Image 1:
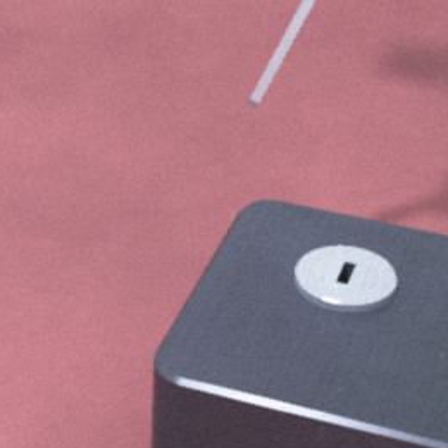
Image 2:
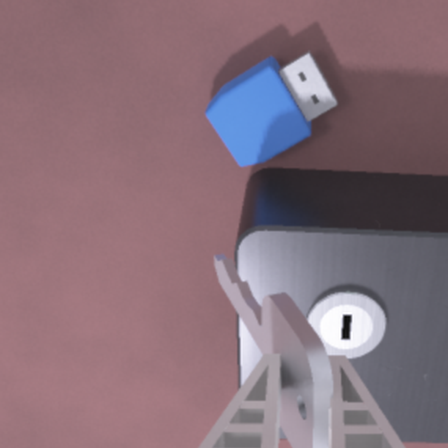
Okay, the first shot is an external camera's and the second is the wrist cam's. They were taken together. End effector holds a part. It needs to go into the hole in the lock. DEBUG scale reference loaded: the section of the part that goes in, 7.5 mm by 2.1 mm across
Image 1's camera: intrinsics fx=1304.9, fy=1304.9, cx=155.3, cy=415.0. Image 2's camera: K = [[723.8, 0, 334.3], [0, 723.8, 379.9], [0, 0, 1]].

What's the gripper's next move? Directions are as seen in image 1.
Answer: Tilt the part's rear end 22 degrees left and 3 degrees away from the camera, pivoting on its tip. Shift the part 23.0 mm right and 33.7 mm toward the camera. Then push it straight in.
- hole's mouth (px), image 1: [346, 273]
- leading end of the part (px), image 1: [252, 104]
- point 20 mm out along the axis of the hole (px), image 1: [358, 187]
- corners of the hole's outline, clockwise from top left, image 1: [344, 261], [356, 264], [347, 284], [335, 282]
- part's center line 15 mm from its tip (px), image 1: [284, 47]
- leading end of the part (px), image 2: [219, 259]
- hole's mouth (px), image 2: [346, 327]
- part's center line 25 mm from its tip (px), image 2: [256, 318]
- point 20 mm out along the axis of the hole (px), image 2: [349, 374]
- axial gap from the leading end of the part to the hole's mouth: 18.1 mm
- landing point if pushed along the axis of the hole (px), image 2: [227, 221]
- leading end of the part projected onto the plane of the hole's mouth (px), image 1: [247, 178]
